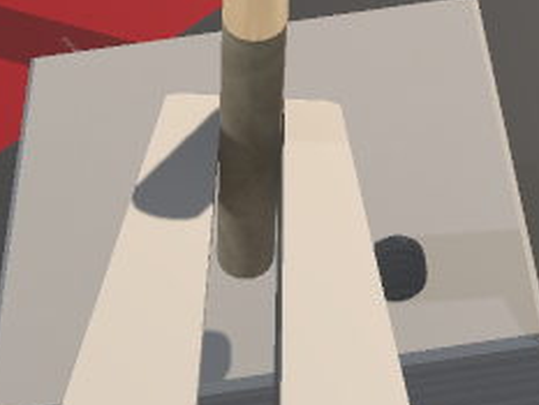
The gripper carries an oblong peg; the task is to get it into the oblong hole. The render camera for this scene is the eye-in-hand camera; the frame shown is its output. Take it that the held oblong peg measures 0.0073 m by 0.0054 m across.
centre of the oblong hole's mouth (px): (396,267)
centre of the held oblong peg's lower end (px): (246,243)
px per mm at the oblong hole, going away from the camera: 8.8
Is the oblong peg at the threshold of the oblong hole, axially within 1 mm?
no
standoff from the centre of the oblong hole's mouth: 6 mm
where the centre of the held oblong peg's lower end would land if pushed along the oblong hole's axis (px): (254,285)
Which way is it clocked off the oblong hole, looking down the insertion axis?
Clockwise
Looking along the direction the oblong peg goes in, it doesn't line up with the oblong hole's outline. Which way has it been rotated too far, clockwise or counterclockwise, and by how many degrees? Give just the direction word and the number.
clockwise 5
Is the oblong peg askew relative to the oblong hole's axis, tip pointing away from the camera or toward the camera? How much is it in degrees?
away, 8°
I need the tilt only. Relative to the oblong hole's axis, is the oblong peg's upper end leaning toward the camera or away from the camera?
toward
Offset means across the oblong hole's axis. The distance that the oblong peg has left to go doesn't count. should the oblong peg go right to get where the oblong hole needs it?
yes
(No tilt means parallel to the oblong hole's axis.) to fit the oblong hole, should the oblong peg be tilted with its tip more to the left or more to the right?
right
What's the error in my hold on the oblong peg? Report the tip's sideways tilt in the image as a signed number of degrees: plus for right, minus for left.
-9°
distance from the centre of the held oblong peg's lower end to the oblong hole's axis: 13 mm
